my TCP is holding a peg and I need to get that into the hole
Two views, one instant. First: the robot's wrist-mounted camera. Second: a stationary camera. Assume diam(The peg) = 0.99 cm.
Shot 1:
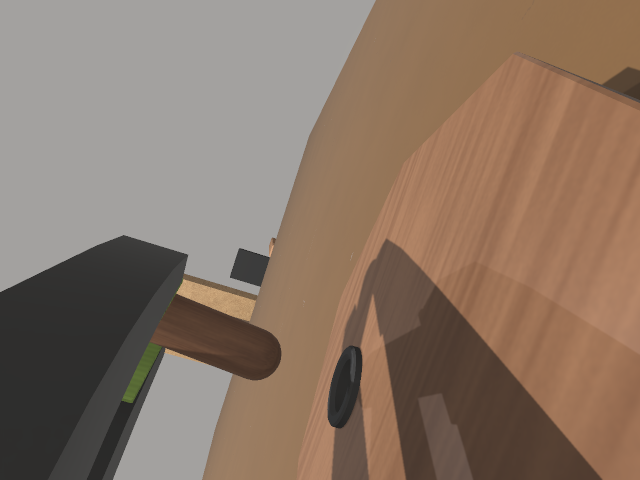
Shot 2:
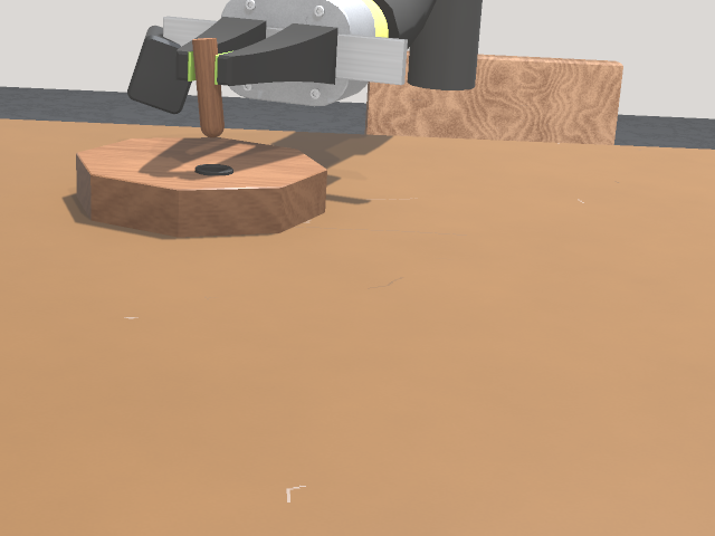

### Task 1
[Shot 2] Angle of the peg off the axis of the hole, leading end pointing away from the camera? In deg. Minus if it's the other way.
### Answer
-4

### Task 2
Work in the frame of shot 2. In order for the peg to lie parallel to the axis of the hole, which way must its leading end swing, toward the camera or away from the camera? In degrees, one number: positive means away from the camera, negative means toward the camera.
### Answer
4

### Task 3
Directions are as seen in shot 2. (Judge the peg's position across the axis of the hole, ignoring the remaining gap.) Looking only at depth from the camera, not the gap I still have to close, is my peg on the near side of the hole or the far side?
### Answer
It's on the near side.

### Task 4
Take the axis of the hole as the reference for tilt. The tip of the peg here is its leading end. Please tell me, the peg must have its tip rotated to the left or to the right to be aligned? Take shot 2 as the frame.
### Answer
To the left.

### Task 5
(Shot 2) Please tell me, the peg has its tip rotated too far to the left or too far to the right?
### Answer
Too far to the right.

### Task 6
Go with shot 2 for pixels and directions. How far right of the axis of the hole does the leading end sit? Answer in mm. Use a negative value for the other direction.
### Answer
-0.5
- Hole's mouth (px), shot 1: [339, 384]
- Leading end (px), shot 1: [278, 362]
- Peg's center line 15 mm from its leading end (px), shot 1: [207, 334]
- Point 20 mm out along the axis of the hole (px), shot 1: [242, 357]
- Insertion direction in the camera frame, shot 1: [0.95, 0.30, 0.12]
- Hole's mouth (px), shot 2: [214, 167]
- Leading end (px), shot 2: [213, 137]
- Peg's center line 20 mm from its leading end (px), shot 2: [208, 88]
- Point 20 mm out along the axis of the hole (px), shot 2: [215, 119]
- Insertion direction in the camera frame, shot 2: [-0.06, 0.96, 0.29]
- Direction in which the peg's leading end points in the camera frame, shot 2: [0.07, 0.97, 0.24]
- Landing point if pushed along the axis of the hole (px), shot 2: [212, 168]
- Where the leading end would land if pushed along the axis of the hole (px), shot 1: [339, 380]

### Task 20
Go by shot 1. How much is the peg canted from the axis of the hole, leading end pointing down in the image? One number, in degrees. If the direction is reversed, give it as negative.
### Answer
5

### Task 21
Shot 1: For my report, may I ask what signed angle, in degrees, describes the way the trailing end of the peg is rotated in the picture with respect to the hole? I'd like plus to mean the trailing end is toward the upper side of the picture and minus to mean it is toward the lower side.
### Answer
+5°

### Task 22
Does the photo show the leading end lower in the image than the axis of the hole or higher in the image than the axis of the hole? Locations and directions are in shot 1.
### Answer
Higher
